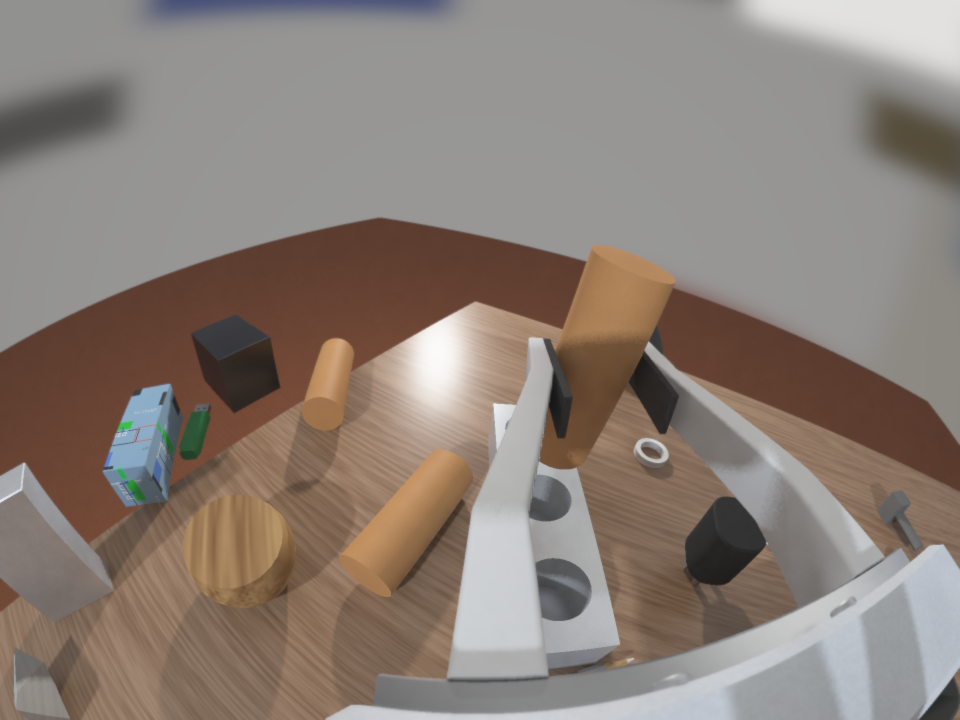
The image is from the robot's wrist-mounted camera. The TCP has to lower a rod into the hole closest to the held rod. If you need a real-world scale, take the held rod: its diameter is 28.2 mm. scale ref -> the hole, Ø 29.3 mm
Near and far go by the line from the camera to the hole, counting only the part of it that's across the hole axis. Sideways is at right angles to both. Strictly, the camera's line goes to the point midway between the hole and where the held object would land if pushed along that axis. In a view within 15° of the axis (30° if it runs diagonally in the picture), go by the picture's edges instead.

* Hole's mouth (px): (542, 496)
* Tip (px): (555, 443)
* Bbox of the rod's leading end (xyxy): [522, 419, 587, 469]
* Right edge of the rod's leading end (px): (587, 455)
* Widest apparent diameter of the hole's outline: 60 px
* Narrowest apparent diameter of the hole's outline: 46 px
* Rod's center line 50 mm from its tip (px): (603, 339)
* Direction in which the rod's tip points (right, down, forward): [-0.21, 0.81, 0.54]
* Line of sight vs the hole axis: 41 degrees
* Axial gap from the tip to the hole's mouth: 37 mm
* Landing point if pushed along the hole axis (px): (537, 499)
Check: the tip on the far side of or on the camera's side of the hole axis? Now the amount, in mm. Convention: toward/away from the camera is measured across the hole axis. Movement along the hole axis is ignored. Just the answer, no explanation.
Camera's side, 2 mm
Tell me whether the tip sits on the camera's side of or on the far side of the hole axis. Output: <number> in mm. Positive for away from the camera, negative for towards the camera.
-2
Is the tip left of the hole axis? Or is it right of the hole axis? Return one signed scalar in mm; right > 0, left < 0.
-2
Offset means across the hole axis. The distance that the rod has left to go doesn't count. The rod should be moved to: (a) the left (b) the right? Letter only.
b
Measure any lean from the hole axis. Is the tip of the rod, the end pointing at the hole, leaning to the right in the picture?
No
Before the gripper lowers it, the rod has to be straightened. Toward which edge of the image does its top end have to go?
Left
